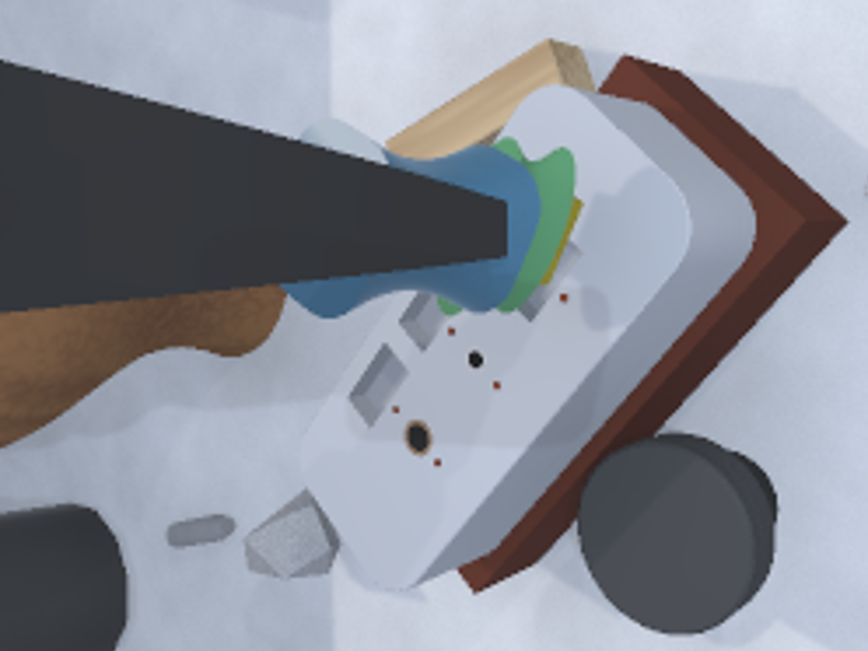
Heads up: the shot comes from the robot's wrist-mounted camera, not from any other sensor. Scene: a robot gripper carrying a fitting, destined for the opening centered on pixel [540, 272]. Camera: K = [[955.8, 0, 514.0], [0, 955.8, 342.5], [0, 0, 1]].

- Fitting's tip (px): (551, 234)
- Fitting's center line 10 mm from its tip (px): (522, 232)
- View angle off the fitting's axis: 36°
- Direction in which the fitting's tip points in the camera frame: [0.61, -0.05, 0.79]
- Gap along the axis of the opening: 0.66 cm
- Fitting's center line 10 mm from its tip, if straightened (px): (523, 234)
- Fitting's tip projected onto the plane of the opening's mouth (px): (568, 234)
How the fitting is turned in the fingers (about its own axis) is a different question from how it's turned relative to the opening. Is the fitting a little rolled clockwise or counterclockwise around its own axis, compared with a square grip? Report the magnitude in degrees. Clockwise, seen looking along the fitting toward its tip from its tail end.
28° clockwise
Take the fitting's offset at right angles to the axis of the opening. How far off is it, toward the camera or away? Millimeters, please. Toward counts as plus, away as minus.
+7.6 mm
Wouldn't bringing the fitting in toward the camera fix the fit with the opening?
No
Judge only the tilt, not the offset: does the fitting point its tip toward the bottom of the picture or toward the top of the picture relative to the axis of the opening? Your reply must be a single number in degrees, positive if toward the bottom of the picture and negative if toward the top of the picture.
+3
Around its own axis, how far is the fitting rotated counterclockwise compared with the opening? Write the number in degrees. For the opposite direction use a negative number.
+15
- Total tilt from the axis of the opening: 3°
